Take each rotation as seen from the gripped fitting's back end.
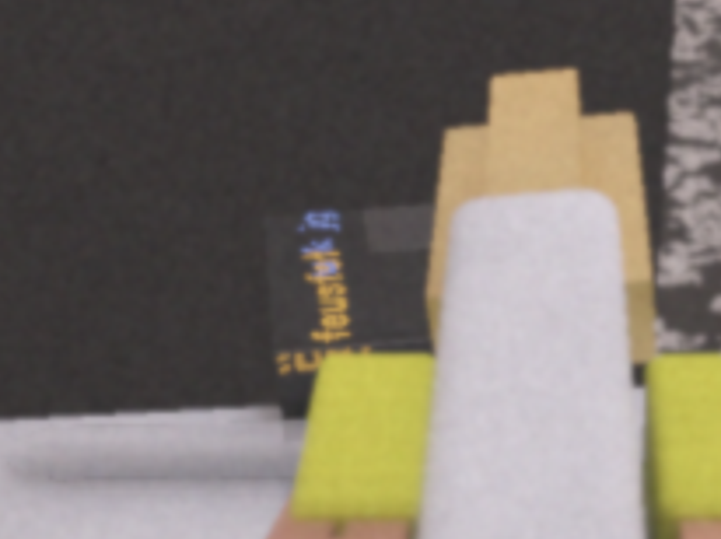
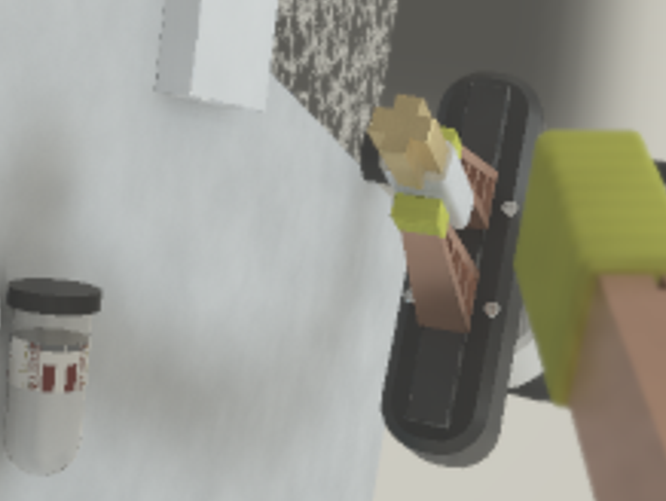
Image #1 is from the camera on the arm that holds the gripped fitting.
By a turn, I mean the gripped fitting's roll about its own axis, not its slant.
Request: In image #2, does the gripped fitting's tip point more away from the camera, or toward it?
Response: toward
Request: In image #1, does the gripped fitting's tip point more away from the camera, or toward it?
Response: away
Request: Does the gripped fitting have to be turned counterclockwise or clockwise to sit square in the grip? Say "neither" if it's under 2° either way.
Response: clockwise
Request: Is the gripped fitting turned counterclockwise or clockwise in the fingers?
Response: counterclockwise
